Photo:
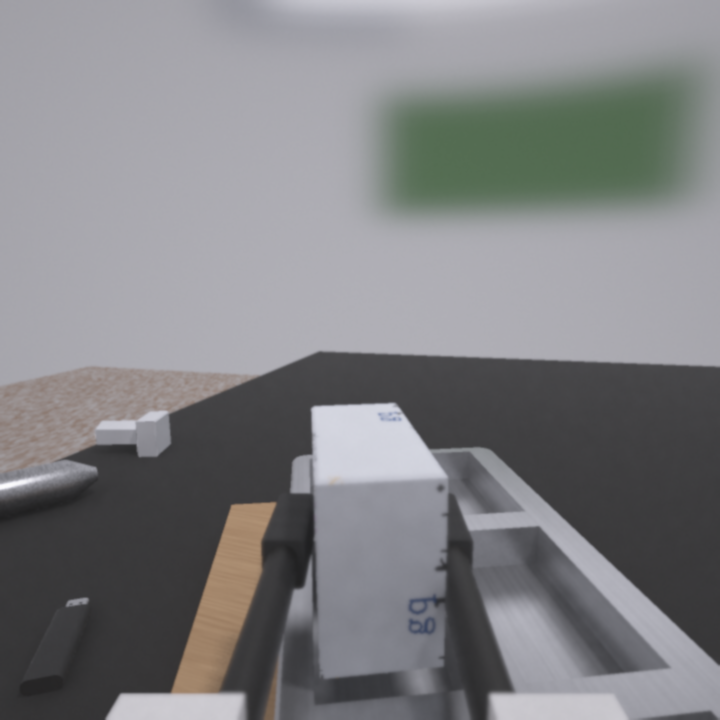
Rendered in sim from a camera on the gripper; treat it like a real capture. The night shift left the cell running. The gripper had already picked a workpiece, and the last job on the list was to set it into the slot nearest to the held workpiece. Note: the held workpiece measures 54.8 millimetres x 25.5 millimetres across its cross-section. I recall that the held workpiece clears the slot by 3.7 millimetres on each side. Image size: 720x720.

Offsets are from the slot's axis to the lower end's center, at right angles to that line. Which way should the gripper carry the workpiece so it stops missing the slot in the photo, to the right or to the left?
It should carry it to the right.
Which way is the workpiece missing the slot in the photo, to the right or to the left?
It's missing it to the left.
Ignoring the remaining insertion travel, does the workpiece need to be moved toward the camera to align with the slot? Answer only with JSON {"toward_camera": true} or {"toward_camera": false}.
{"toward_camera": false}
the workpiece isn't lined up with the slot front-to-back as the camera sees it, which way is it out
forward, toward the camera
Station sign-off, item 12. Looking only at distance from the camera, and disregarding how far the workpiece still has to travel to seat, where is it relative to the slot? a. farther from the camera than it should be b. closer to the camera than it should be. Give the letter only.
b
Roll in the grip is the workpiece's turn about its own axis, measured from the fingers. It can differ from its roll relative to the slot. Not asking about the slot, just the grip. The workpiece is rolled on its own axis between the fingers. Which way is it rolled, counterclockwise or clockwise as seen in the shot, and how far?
Counterclockwise, 7°
